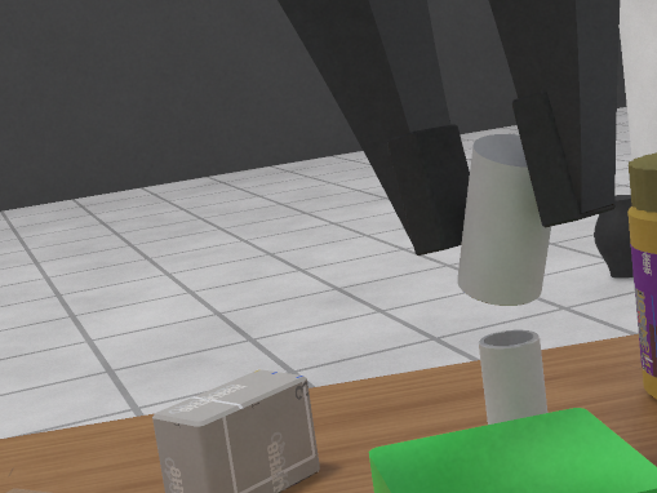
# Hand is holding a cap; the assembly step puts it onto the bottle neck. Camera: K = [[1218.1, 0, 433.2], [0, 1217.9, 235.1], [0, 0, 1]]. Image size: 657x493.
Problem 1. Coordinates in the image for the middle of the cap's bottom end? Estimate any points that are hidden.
(499, 286)

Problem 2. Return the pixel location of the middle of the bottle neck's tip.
(508, 338)

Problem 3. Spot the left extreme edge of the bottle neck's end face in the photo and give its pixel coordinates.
(478, 341)

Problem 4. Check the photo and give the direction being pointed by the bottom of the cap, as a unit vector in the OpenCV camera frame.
[-0.10, 0.90, 0.42]

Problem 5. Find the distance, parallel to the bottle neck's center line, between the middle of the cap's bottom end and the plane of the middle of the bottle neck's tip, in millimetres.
10.5 mm

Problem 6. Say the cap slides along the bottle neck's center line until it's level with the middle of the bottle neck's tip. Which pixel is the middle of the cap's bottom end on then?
(504, 334)

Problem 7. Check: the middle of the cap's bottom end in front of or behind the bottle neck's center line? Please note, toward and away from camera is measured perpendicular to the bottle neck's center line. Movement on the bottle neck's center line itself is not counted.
Behind

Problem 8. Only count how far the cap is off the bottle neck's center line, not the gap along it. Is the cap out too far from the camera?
Yes

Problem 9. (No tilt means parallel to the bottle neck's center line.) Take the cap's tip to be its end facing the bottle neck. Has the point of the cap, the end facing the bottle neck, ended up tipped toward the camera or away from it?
Away from it

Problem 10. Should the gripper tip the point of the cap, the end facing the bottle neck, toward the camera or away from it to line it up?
Toward the camera

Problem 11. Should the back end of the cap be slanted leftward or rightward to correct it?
It should be slanted leftward.

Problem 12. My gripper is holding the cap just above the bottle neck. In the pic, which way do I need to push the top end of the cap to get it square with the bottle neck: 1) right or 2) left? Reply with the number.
2
